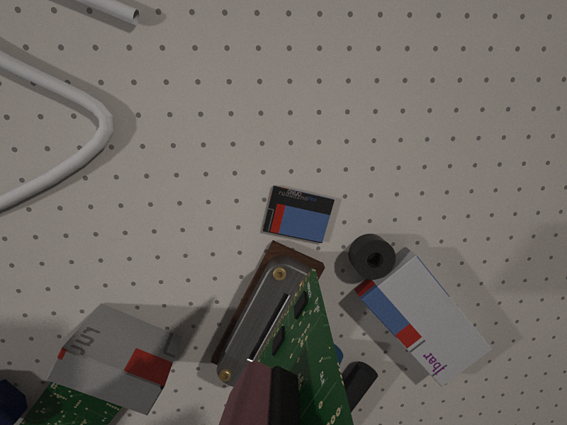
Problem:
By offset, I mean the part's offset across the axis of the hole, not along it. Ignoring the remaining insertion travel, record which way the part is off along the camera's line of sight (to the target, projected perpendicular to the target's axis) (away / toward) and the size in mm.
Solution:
Toward, 29.4 mm
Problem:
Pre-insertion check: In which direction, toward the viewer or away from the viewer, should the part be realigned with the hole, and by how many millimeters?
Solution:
Away from the viewer, 29.4 mm
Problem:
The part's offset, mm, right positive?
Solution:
7.0 mm
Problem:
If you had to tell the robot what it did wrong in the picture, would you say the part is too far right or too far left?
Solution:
I'd say it's too far right.
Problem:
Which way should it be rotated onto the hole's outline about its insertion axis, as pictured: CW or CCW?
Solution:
CCW
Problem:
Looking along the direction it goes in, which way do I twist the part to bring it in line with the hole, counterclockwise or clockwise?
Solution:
Twist it 2° counterclockwise.
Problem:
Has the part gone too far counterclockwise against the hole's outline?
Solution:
No
